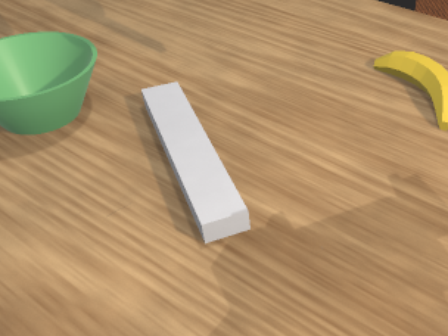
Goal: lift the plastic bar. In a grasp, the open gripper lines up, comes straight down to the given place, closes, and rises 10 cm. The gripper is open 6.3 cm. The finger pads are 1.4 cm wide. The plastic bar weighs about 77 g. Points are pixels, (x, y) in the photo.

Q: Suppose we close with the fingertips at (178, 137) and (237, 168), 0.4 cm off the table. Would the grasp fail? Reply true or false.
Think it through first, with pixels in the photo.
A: Way in: a finger hits the plastic bar at (168, 128).
Answer: true
